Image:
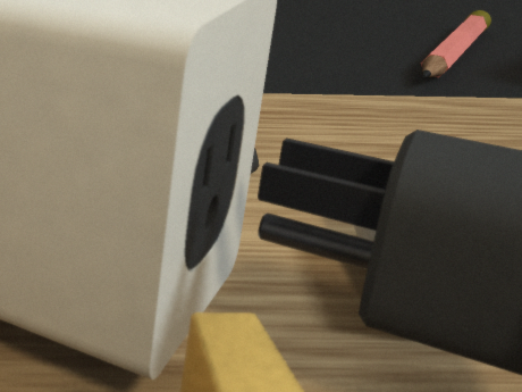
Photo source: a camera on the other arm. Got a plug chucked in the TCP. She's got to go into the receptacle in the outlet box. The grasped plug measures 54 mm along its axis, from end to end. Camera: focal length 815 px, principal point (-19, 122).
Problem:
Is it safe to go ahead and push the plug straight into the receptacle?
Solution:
Yes. It's lined up and straight, so slide it straight in.
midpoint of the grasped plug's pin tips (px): (266, 194)
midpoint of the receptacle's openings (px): (216, 183)
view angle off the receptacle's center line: 76°
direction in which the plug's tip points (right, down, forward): [-0.84, -0.21, 0.50]
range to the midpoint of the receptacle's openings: 15.0 cm
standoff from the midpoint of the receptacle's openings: 8.7 mm
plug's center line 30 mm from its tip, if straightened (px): (465, 246)
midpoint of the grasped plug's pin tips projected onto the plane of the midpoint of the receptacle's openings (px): (216, 182)
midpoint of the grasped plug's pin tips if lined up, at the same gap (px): (266, 196)
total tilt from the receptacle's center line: 0°
